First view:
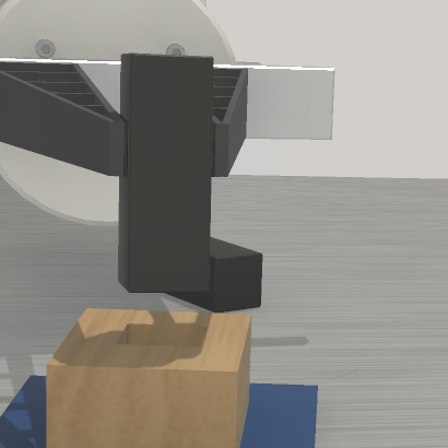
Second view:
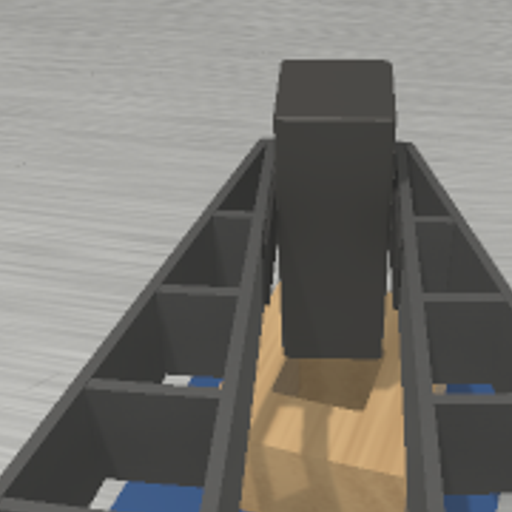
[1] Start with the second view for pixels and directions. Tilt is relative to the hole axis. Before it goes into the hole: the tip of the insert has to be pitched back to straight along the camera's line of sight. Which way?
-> Toward the lens
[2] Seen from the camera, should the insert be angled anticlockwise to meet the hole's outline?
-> No
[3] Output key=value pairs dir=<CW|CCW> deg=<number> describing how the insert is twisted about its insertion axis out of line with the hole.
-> dir=CCW deg=15.3
